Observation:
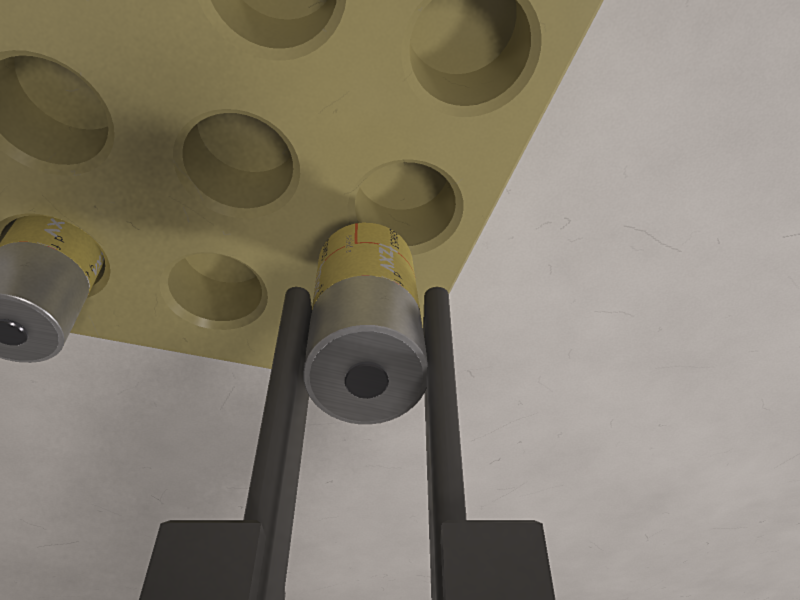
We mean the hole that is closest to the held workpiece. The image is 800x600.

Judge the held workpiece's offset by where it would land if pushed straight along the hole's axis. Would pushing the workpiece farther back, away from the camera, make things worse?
Yes
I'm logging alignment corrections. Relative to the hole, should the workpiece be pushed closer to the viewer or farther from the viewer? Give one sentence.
It should be pushed closer to the viewer.
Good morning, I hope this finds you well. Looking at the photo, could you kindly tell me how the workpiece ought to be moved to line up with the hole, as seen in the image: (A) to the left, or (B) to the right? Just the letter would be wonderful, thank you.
B
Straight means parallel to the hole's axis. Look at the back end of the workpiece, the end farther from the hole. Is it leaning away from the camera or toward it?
Toward it
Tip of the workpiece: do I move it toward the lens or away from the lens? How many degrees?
Toward the lens, 12°
